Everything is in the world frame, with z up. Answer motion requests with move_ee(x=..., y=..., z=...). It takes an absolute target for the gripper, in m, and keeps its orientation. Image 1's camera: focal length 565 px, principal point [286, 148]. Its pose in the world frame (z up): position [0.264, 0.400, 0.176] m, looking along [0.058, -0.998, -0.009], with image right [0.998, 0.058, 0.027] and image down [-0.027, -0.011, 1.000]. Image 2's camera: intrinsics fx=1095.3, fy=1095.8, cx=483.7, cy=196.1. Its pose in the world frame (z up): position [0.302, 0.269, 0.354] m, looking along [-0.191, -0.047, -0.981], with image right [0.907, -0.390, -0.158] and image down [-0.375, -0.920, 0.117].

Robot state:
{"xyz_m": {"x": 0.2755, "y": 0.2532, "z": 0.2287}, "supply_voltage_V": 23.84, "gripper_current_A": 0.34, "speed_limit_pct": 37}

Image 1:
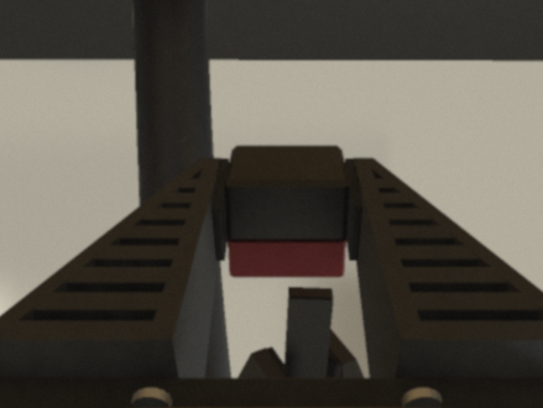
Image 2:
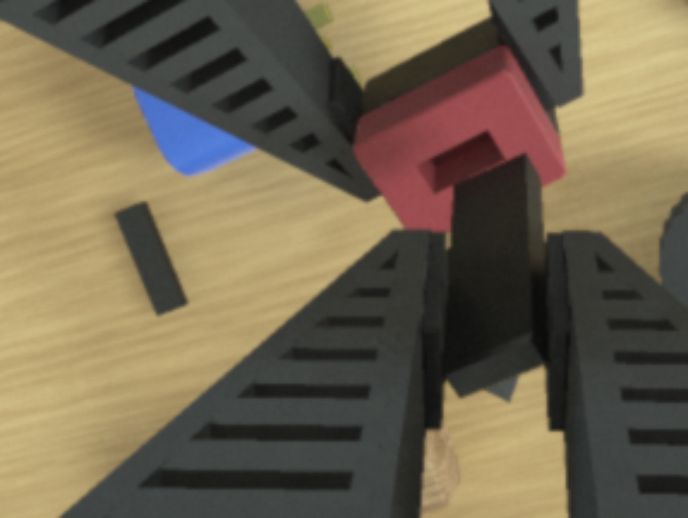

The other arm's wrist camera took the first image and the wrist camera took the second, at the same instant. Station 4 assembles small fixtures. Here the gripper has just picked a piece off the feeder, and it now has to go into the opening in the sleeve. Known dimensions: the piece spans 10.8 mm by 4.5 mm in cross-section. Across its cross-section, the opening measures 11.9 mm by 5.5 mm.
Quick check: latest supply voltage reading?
23.84 V
